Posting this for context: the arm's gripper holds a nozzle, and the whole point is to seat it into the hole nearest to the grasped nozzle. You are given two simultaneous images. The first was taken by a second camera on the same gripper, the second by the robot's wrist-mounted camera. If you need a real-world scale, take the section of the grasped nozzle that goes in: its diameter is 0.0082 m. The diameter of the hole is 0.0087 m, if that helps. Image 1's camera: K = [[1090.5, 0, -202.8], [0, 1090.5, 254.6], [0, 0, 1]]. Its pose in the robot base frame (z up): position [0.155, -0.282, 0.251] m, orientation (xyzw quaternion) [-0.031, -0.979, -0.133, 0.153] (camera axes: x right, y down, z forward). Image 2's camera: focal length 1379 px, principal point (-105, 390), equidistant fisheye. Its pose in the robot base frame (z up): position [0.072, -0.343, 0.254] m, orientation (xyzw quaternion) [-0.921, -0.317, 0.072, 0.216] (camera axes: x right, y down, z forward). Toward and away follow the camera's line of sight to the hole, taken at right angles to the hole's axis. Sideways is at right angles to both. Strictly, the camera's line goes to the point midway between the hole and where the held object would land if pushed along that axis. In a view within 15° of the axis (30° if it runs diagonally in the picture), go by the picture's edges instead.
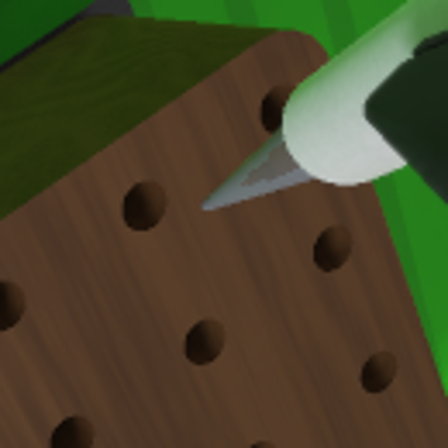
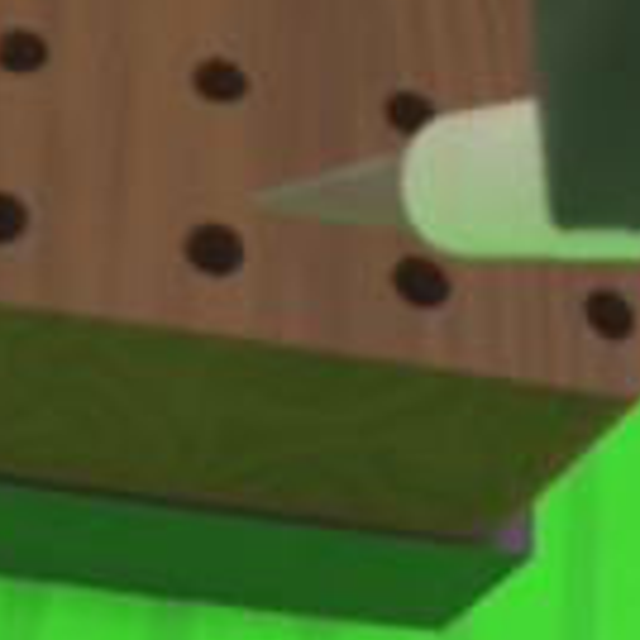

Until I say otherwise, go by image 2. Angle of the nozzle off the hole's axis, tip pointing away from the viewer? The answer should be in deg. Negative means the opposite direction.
28

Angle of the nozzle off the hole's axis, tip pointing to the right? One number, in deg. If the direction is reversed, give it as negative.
-17

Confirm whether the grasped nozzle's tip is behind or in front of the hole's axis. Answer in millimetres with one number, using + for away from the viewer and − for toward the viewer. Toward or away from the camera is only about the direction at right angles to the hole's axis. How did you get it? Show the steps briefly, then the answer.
Image 2: tip at (255, 202), hole at (214, 248)
Image 1: tip at (207, 205), hole at (144, 206)
Let g be the gap along the axis, d the offset away from image 2's camera, and s the offset to the right in image 2
s ≈ 2.7 mm
In image 2 it looks 7.0 mm out along the axis: 0.57 g + 0.82 d - 0.01 s = 7.0
In image 1 it looks -3.1 mm across the axis (down is positive): 0.83 d + 0.56 s = -3.1
Solving: g = 20.3 mm, d = -5.6 mm
So: -5.6

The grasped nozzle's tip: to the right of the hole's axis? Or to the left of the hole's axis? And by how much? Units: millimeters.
2.7 mm right
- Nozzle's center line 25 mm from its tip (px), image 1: (259, 175)
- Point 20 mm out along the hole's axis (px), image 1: (225, 234)
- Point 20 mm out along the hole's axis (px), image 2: (246, 161)
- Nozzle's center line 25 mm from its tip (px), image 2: (336, 195)
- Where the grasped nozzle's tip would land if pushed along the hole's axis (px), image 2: (220, 289)
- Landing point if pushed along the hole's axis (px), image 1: (125, 179)
